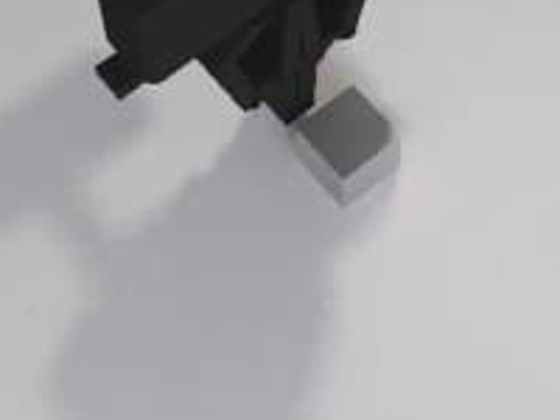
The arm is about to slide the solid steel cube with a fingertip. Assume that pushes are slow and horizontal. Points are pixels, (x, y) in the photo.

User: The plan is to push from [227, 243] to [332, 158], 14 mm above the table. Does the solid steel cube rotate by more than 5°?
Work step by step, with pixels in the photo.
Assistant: In the photo, it goes mostly right.
The center of mass is at [348, 147].
The push's line passes through the center of mass.
Pushing right, through the center of mass, slides it with almost no turn.
Answer: No
